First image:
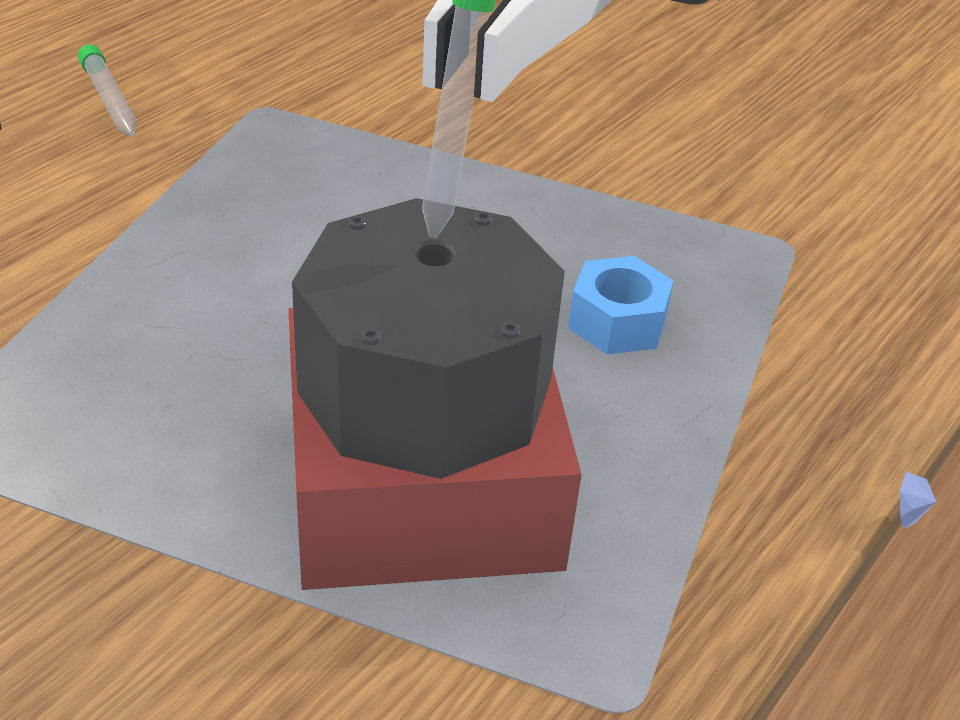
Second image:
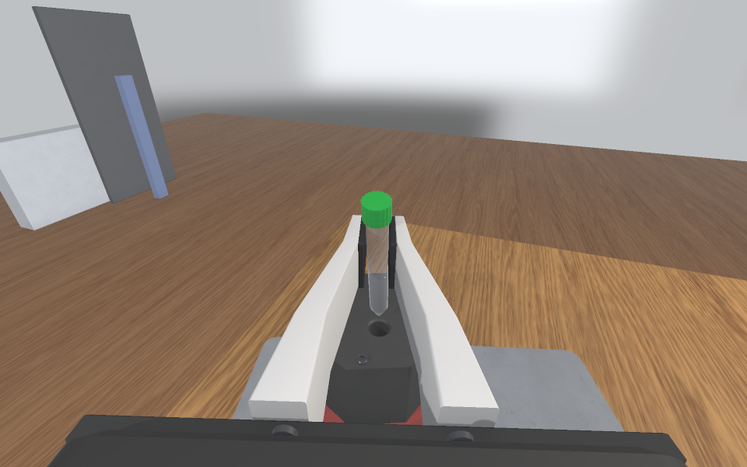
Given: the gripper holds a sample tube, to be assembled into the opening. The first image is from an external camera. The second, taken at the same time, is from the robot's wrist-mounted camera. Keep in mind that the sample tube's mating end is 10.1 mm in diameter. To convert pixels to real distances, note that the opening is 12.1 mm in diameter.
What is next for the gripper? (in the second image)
Swing the sample tube's top 15° away from the camera, pivoting on its lower end. Move the sample tube 2.5 mm towards the camera. Then guide it straight in.
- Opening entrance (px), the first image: (434, 252)
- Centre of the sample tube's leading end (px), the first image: (433, 236)
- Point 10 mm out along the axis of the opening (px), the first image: (435, 228)
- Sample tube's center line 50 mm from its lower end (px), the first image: (459, 86)
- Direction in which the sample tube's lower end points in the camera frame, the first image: [-0.18, 0.87, 0.45]
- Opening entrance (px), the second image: (378, 327)
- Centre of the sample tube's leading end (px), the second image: (379, 313)
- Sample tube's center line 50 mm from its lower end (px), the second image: (377, 256)
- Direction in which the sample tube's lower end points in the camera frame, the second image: [0.02, 0.71, 0.70]
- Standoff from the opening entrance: 8.2 mm
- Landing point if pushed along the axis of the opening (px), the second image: (378, 324)
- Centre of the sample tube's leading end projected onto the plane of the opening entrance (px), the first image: (432, 257)
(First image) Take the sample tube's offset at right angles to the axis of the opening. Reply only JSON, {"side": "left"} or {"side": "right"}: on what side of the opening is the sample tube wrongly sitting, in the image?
{"side": "left"}
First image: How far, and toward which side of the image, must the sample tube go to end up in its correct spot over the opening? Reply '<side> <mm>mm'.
right 0.8mm
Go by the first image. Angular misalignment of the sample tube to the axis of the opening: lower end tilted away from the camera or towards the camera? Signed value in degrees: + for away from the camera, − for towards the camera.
-14
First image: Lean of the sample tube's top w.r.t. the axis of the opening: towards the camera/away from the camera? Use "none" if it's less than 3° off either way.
Away
